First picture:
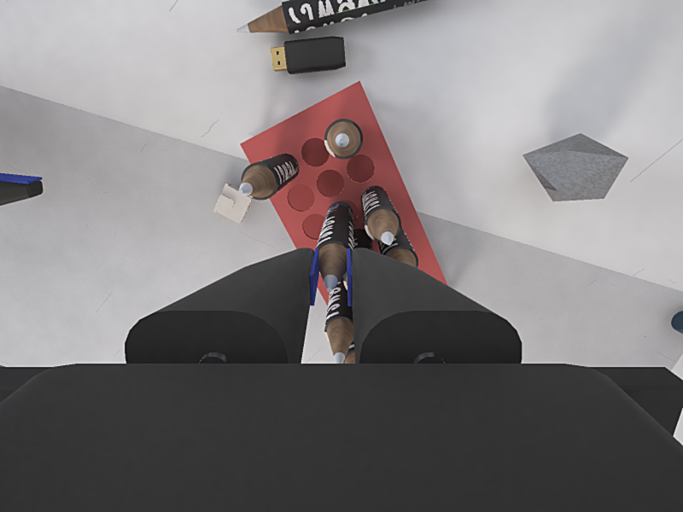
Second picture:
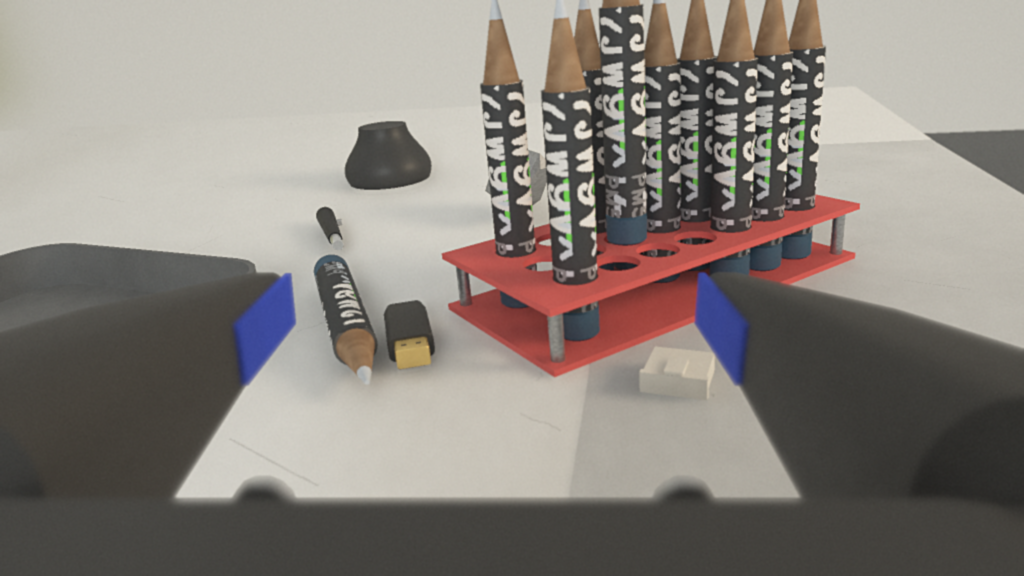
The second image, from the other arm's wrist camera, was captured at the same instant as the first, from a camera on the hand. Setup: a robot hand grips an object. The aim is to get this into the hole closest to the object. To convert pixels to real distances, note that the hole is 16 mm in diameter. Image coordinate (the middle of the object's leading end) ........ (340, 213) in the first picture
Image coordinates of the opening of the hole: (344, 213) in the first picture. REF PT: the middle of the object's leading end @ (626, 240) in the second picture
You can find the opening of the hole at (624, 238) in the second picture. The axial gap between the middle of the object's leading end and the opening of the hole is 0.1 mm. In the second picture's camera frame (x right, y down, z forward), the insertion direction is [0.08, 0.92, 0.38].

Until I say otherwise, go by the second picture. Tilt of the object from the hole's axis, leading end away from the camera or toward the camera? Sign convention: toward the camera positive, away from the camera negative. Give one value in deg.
0
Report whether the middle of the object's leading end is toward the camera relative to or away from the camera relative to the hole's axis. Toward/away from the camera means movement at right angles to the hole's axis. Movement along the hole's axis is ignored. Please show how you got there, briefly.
Leading end at (626, 240), hole at (624, 238)
Gap along the axis ≈ 0.1 mm
Pushed straight in, it lands at (626, 240)
Its miss has a component of 2.1 px toward the camera
Scale that way ≈ 0.83 px/mm
Offset = 2.1 / 0.83 = 2.5 mm
=> Toward
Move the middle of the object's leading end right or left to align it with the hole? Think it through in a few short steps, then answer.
Leading end at (626, 240), hole at (624, 238)
Gap along the axis ≈ 0.1 mm
Pushed straight in, it lands at (626, 240)
Its miss has a component of 2.7 px right
Scale that way ≈ 2.59 px/mm
Offset = 2.7 / 2.59 = 1.0 mm
=> Left
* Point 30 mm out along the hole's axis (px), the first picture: (343, 225)
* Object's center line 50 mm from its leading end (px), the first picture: (337, 235)
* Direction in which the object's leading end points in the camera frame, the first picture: [0.03, -0.31, 0.95]
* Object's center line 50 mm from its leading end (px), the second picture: (623, 109)
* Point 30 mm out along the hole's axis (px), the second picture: (622, 162)
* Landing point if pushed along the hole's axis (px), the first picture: (340, 213)
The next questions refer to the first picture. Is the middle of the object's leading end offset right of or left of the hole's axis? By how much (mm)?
Left, 2.7 mm
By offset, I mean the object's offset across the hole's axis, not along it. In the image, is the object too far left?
Yes
